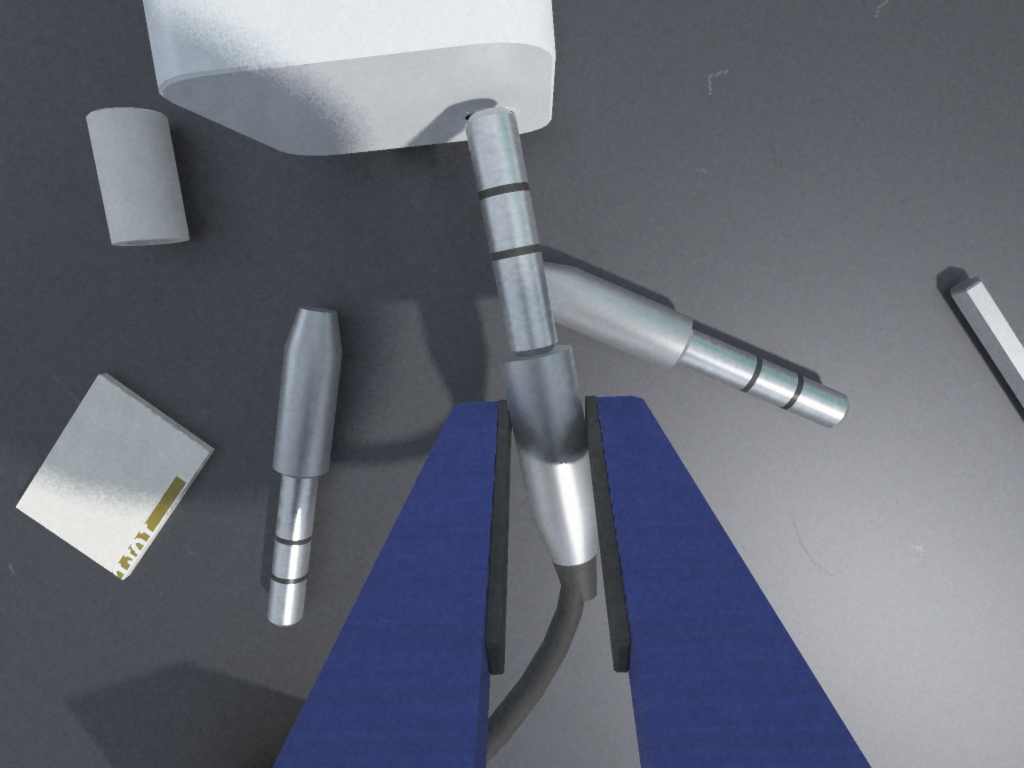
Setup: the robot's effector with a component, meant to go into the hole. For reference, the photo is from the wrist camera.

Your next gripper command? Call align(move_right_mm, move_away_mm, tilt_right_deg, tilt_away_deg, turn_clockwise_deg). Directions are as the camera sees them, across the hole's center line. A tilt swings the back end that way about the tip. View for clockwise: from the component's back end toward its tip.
align(0.1, 10.6, -6, 0, 0)
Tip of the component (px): (488, 112)
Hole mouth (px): (489, 115)
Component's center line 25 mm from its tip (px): (527, 315)
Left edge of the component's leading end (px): (470, 116)
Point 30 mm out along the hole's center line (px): (510, 333)
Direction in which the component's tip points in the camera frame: [-0.19, -0.97, -0.17]
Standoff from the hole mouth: 2 mm
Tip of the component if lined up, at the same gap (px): (491, 131)
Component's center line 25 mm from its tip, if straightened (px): (508, 318)
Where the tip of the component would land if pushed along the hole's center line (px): (486, 95)
